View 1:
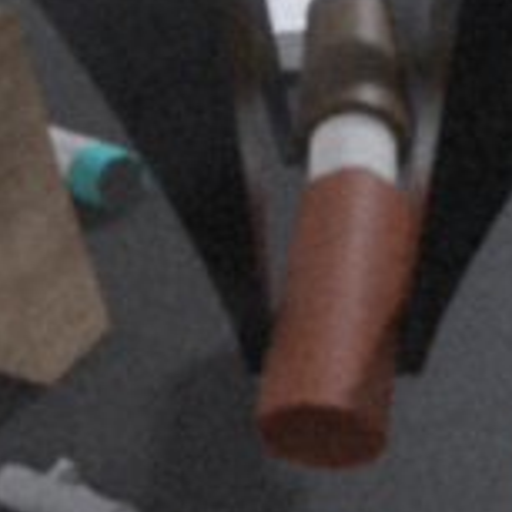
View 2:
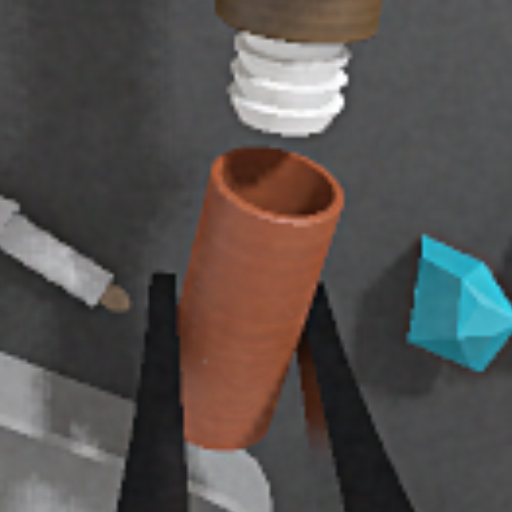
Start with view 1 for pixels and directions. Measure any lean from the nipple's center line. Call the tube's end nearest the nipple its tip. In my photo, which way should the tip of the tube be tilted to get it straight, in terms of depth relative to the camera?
Away from the camera
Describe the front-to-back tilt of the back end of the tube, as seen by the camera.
Leaning away from the camera
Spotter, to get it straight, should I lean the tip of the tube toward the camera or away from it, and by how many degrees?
Away from the camera, 8°
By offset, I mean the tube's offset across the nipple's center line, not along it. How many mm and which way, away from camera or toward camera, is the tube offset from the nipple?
3.3 mm toward the camera.
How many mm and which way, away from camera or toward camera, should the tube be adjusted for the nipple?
3.3 mm away from the camera.
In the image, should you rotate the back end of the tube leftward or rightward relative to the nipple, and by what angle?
Rightward, 6°
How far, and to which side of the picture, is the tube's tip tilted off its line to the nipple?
6° to the right
